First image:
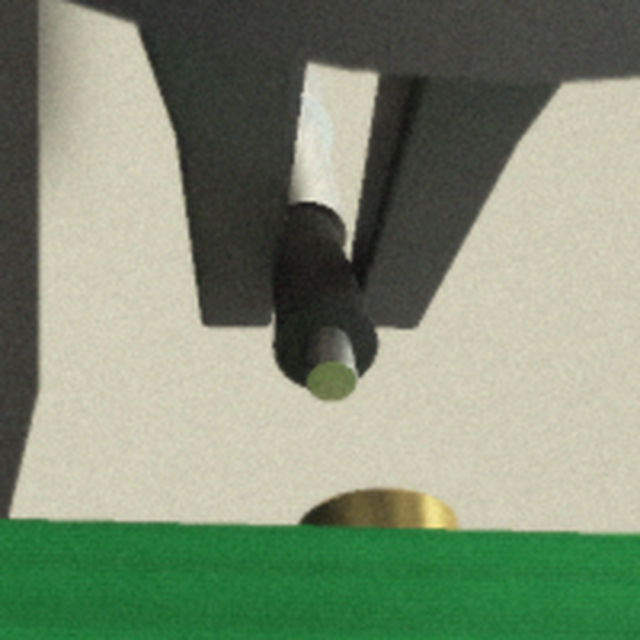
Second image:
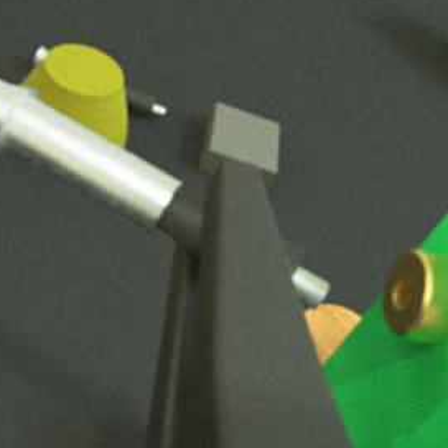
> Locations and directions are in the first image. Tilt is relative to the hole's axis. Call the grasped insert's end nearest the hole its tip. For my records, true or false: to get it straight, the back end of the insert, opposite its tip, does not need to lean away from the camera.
True
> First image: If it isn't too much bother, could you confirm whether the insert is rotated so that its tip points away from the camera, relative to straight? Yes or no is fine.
No
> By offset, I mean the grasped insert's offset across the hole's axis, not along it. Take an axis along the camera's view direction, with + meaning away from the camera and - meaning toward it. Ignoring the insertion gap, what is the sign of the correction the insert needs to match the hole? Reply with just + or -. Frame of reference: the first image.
+
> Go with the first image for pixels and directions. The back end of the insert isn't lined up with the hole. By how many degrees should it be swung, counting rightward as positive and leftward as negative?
+3.7°
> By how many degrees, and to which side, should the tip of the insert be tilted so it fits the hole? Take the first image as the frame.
3.7° to the left
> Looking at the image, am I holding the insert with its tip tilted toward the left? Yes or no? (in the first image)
No
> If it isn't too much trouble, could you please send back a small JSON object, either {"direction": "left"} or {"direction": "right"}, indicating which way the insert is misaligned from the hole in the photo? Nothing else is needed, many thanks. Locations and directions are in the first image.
{"direction": "left"}
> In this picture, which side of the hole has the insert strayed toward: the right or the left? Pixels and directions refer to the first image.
It has strayed toward the left.
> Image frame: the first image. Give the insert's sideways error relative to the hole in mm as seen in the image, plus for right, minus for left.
-2.2 mm
